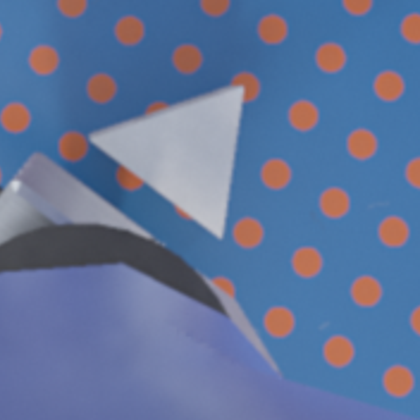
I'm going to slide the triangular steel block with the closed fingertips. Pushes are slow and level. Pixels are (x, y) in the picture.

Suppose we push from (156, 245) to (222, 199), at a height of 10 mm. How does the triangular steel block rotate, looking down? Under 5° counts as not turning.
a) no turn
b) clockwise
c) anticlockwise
c
